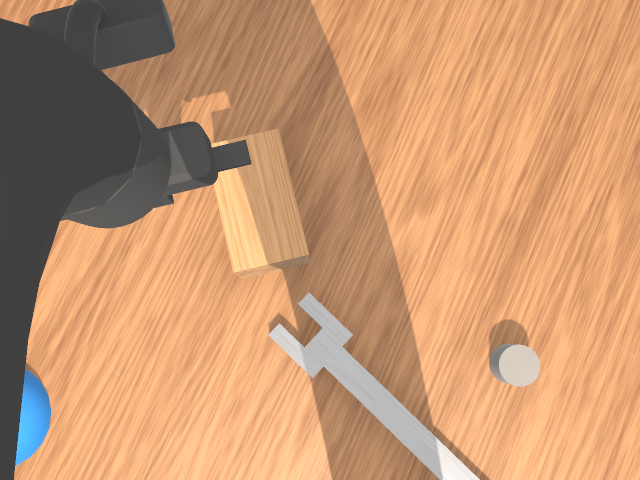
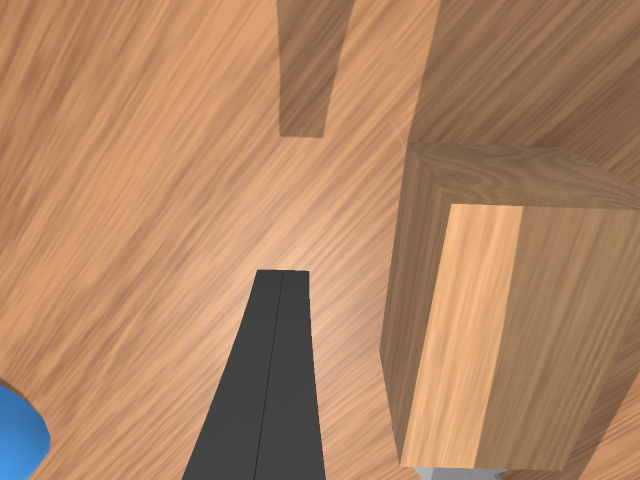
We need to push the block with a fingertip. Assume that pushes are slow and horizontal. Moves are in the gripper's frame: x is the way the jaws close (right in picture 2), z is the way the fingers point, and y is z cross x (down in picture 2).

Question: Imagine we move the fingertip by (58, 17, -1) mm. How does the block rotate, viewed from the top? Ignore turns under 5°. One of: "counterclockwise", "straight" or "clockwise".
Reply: straight

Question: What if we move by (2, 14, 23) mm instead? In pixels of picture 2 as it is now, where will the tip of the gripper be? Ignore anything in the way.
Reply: (296, 271)

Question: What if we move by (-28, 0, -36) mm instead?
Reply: (123, 385)

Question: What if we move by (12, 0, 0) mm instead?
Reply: (327, 279)

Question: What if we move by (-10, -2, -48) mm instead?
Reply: (203, 436)
